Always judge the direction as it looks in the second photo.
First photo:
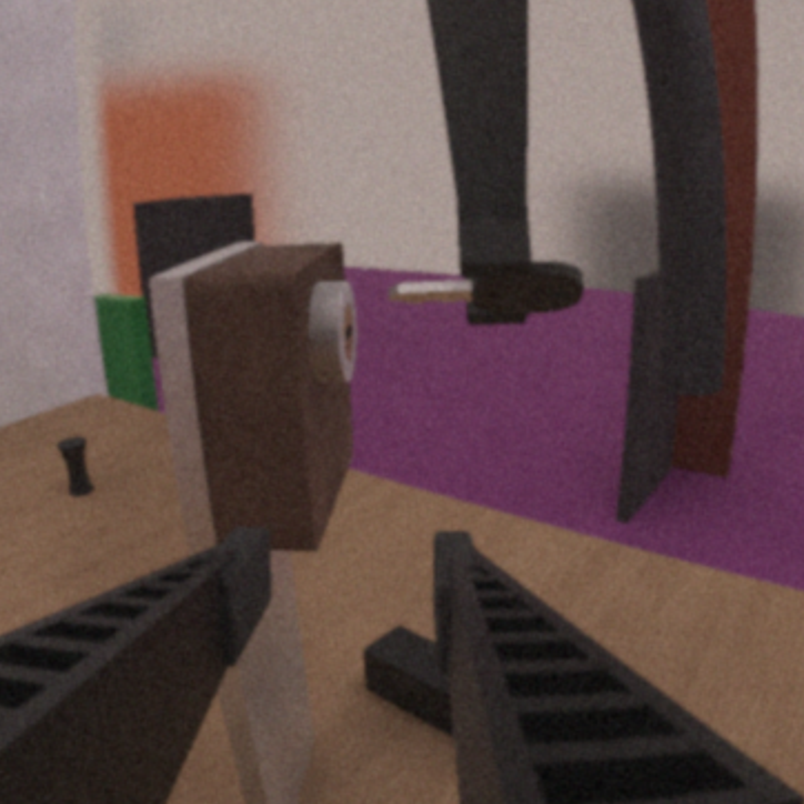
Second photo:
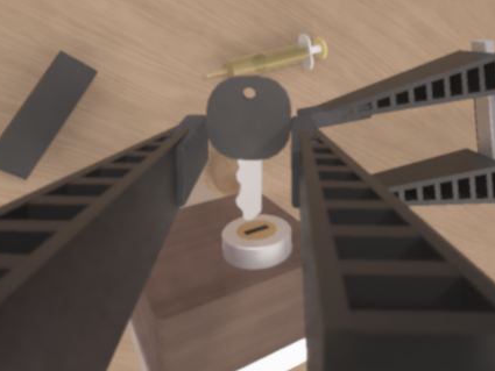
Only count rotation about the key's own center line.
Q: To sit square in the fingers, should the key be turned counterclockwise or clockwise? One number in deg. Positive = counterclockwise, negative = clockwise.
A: 0
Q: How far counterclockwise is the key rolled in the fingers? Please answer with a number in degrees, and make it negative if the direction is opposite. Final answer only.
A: 0
